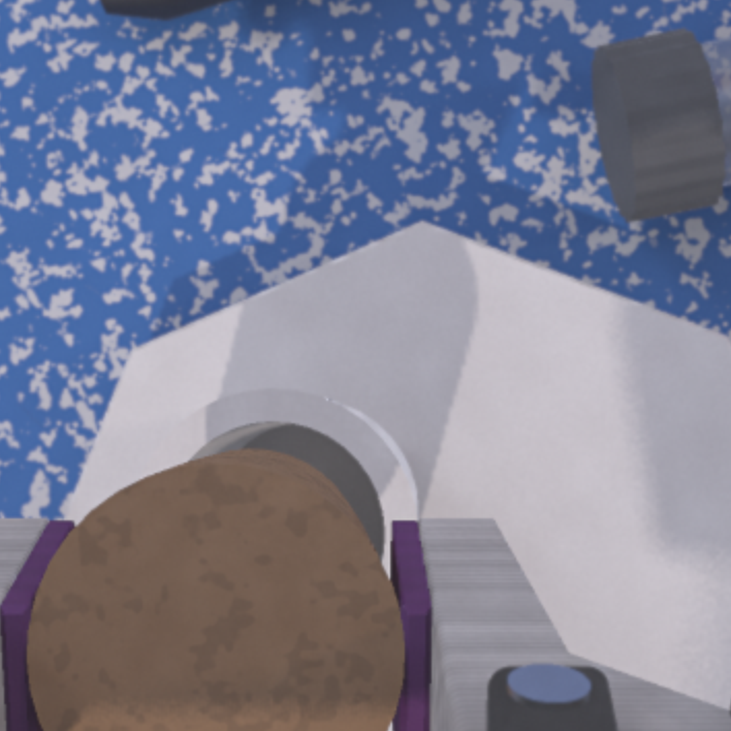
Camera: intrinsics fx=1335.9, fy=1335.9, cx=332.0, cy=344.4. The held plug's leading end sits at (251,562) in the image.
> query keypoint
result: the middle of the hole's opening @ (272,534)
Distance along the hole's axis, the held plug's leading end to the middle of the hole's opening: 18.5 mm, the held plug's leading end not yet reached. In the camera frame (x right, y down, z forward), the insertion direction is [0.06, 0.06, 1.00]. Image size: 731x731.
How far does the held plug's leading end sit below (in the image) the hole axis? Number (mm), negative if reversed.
1

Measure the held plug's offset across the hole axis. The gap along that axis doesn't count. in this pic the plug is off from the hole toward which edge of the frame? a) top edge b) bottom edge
b

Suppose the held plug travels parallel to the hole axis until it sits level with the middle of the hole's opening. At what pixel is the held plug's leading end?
(271,546)

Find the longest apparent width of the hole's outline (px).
226 px

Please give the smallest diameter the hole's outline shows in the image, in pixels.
222 px

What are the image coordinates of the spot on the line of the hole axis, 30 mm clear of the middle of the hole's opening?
(236,560)

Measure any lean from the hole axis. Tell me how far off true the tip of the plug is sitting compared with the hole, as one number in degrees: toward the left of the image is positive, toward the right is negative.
4°

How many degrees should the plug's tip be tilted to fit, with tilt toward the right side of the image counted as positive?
4°

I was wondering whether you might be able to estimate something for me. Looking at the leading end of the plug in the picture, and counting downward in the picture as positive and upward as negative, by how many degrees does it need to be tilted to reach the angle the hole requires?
+3°

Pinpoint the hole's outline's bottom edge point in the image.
(272,647)

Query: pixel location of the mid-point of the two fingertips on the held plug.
(234,605)

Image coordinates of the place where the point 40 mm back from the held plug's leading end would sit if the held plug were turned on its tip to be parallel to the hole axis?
(178,620)

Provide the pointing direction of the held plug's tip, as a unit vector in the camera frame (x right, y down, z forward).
[0.00, 0.01, 1.00]
